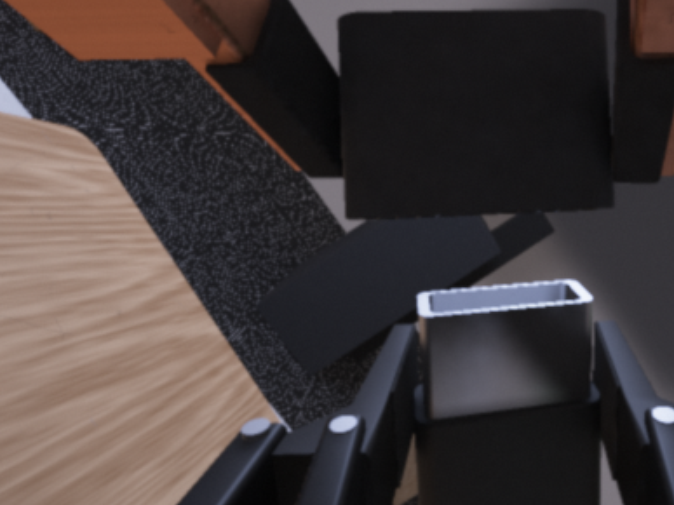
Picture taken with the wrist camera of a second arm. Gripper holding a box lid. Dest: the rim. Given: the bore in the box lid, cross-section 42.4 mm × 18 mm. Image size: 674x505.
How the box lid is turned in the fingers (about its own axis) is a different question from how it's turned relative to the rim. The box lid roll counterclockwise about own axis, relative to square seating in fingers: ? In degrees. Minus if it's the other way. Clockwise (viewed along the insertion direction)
12

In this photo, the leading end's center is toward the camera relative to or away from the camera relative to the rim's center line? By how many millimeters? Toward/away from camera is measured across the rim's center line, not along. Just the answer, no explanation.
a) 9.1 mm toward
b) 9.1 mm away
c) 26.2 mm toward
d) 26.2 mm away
c

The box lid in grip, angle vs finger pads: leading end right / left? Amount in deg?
right, 4°

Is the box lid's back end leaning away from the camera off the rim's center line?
yes

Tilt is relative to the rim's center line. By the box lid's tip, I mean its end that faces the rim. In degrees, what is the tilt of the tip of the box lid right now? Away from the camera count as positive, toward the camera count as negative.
-12°

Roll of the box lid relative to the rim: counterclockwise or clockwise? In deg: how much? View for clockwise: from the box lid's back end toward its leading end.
clockwise, 8°
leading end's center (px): (483, 214)
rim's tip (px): (504, 296)
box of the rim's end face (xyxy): [417, 279, 595, 316]
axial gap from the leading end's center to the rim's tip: 25.4 mm
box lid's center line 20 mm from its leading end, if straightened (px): (480, 104)
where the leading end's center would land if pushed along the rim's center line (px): (487, 342)
